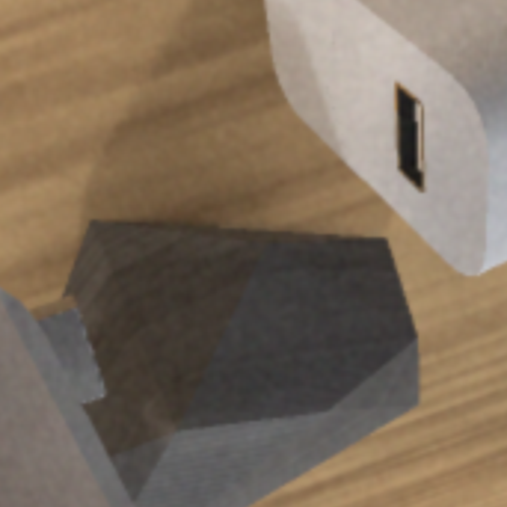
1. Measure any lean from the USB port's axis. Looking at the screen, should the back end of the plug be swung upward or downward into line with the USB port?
downward

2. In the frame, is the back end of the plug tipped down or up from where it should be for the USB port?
up

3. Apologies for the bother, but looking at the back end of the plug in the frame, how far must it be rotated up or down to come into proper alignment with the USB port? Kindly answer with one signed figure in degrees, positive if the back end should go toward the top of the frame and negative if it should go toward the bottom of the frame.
-7.2°

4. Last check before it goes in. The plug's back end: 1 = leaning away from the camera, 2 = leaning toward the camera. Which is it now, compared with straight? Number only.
1

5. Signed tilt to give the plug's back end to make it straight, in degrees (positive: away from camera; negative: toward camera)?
-7.7°

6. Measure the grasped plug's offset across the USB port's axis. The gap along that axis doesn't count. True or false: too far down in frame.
True

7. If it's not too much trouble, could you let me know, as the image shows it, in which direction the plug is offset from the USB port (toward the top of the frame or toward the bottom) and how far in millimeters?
Toward the bottom of the frame, 5.5 mm

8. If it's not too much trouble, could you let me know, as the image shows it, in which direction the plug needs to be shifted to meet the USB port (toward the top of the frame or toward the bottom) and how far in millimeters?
Toward the top of the frame, 5.5 mm
